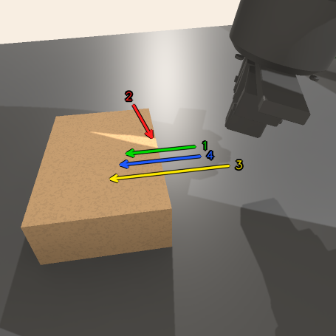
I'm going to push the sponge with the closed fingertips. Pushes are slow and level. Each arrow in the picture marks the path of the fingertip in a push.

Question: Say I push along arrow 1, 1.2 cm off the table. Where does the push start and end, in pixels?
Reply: From (194, 146) to (127, 153)

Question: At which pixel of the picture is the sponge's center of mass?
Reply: (105, 171)

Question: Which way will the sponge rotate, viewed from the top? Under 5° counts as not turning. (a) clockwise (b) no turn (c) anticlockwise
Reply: c
